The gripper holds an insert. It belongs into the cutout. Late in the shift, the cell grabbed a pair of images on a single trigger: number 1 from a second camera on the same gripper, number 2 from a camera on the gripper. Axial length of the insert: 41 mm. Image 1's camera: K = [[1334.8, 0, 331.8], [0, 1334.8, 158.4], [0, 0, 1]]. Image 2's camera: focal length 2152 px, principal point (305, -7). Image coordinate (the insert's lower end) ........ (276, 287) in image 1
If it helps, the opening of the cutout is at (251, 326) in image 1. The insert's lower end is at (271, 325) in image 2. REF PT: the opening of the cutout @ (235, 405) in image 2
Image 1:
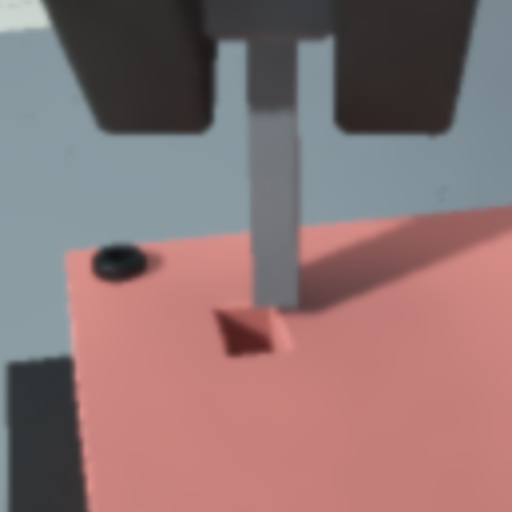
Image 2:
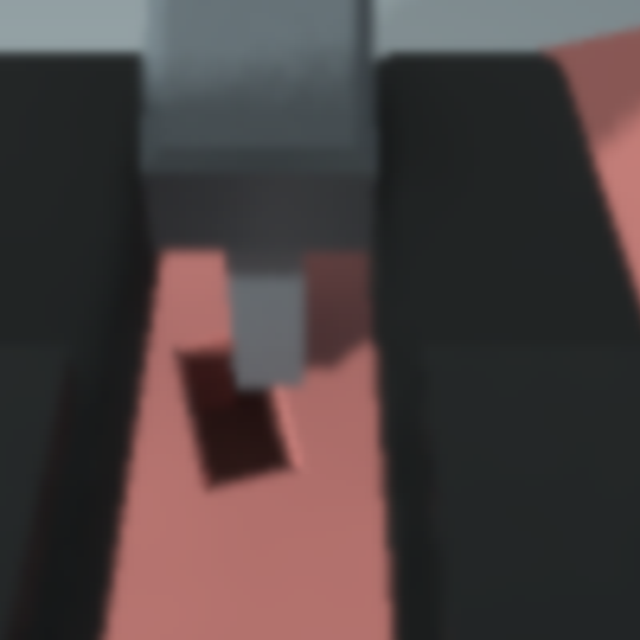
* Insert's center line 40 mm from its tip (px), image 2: (259, 66)

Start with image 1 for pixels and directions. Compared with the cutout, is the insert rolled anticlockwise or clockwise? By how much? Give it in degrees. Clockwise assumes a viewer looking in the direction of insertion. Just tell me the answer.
Clockwise, 14 degrees
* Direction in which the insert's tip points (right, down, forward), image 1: [0.00, 0.91, 0.40]
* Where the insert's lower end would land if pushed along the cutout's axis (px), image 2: (271, 333)
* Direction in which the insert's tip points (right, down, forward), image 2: [0.00, 0.46, 0.89]
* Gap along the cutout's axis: 2 mm
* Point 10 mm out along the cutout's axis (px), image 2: (231, 359)
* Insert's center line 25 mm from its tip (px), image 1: (272, 55)

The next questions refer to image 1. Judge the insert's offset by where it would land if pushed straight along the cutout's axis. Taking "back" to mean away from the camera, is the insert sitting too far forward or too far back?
too far back

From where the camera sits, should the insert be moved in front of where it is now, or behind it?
in front
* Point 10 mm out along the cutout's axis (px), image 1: (249, 236)
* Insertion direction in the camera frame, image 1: [0.00, 0.91, 0.40]
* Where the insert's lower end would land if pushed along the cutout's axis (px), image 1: (277, 301)
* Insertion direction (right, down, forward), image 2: [0.00, 0.46, 0.89]
